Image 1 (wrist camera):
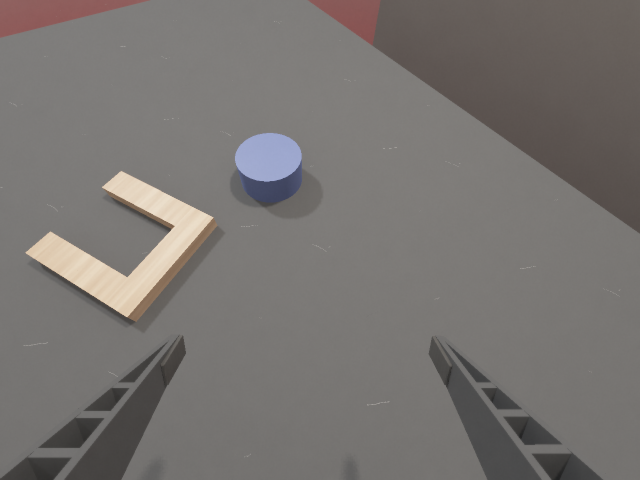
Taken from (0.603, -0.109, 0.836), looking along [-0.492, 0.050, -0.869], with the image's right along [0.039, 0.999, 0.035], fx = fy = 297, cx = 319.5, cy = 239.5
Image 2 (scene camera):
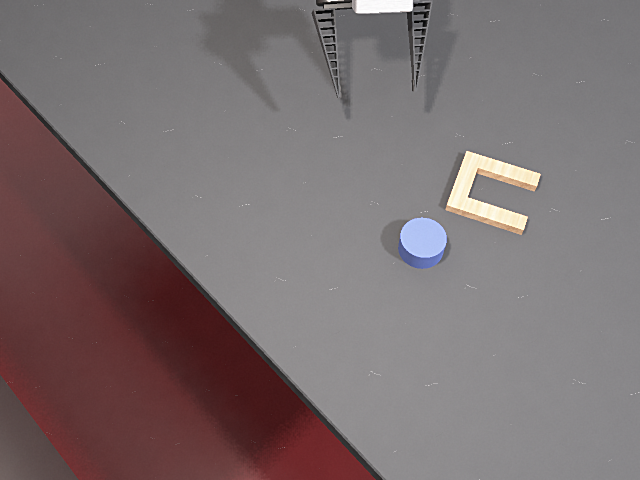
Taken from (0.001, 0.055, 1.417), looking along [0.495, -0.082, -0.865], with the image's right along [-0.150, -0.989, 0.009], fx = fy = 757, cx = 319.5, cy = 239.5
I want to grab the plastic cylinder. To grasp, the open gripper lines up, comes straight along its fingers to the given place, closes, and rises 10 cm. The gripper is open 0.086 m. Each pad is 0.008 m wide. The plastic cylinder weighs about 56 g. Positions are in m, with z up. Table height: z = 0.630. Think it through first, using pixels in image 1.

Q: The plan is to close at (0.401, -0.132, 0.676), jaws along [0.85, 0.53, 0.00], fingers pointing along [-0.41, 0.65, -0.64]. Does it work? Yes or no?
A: Open fingertips: (249, 90) and (303, 152)
Their height above the table: 0.046 m
Way in: clear.
Between the pads: nothing. They close 0.020 m to the side of it.
Answer: No
